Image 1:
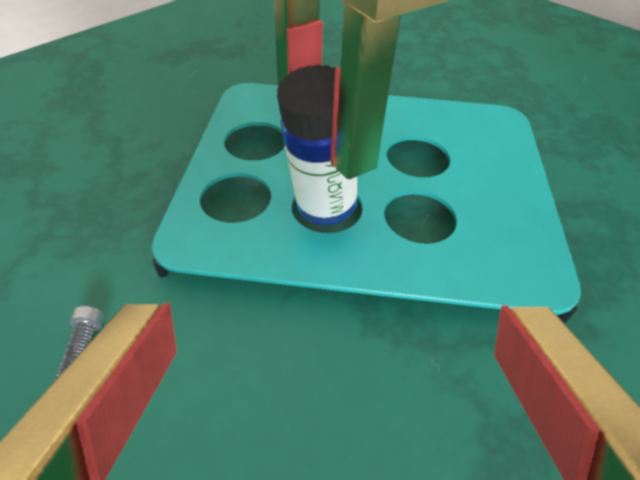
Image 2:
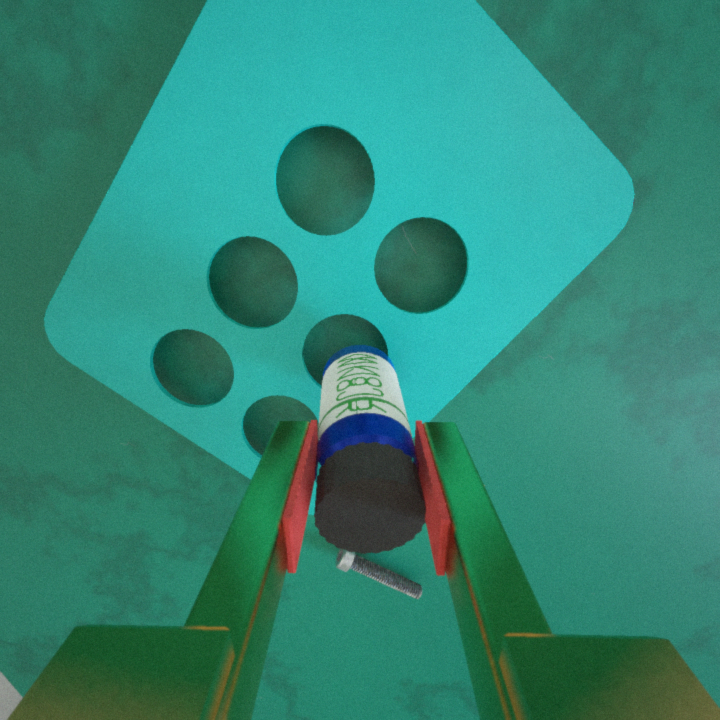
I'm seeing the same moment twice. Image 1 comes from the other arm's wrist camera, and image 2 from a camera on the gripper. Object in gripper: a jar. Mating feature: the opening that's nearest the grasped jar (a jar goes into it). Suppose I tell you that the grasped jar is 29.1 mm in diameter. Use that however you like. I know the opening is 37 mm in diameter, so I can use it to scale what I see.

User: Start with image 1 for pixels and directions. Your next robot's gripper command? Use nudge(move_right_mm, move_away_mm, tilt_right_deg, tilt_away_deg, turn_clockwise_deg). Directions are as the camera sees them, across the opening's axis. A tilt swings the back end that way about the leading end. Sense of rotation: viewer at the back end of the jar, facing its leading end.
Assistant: nudge(0.0, 7.6, 6, 8, 0)
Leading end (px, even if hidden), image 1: [327, 202]
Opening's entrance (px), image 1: [327, 206]
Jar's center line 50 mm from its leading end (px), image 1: [318, 126]
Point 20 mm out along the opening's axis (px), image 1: [328, 177]
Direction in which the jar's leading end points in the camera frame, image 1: [0.08, 0.54, 0.84]
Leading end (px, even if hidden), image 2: [359, 374]
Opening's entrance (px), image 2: [345, 356]
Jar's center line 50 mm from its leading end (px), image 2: [366, 464]
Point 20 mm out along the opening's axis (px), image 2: [342, 373]
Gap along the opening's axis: 10 mm
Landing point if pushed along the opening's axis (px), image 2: [359, 366]
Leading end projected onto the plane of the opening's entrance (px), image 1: [326, 216]
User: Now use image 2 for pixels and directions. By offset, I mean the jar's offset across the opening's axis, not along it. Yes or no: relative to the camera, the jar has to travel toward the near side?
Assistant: Yes
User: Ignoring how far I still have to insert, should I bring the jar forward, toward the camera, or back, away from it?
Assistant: I should bring it forward.
